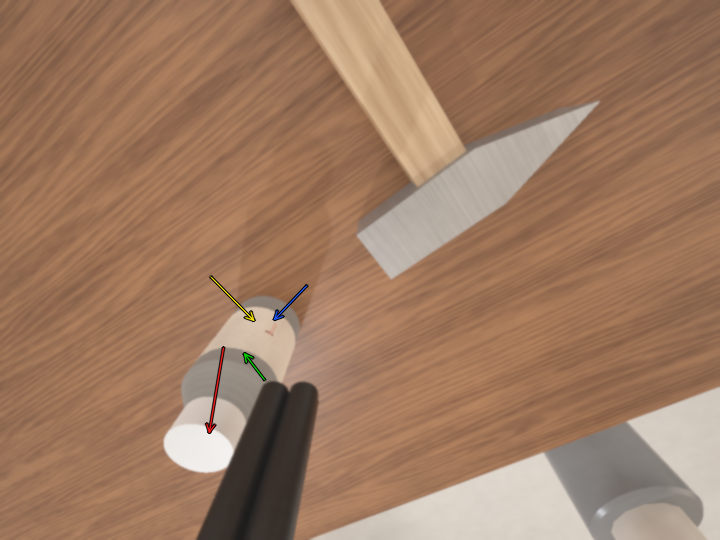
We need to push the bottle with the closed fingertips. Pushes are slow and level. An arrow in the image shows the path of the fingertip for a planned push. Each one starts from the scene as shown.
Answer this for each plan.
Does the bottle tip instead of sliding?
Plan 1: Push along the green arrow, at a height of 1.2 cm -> No.
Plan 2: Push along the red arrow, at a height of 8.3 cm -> Yes.
